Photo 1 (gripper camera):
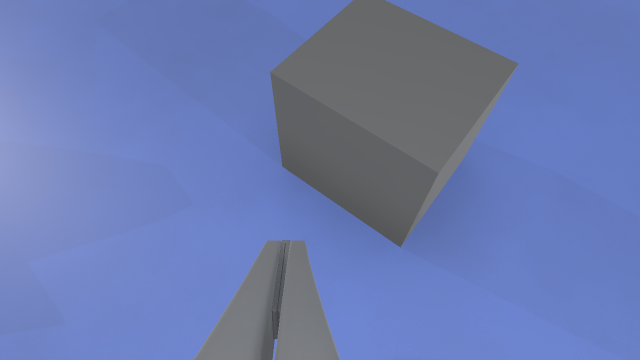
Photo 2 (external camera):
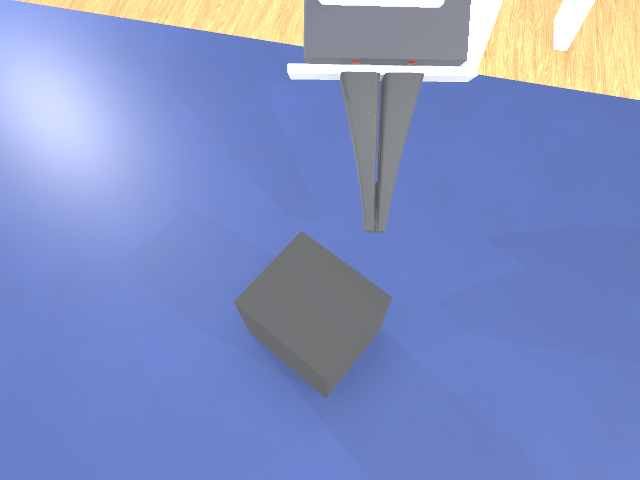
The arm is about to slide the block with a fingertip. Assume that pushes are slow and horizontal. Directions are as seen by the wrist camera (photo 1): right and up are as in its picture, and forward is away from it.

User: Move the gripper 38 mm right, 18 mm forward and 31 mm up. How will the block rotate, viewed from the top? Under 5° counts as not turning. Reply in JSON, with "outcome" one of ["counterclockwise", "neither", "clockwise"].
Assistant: {"outcome": "counterclockwise"}

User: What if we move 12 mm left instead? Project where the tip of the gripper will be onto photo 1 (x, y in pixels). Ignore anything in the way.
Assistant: [251, 252]
